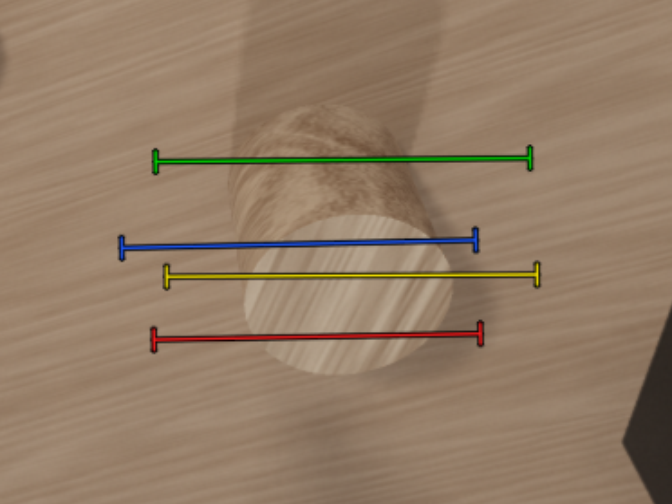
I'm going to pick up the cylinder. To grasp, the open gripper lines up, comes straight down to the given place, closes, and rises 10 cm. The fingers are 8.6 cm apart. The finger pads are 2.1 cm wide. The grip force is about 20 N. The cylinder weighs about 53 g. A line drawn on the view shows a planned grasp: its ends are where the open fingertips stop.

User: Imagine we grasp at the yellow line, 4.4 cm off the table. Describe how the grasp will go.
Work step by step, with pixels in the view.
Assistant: Open fingertips: [166, 276] and [537, 274]
Way in: clear.
The fingers overlap it by 0.6 cm from their tips.
Width at the pads: 4.6 cm
Once gripped, the pads press on it head-on.
Weight: about 53 g
Center of mass: [330, 235], 0.2 cm horizontally from the middle of where it's gripped
The pads can hold that.
Answer: It's held firmly, and lifts cleanly.
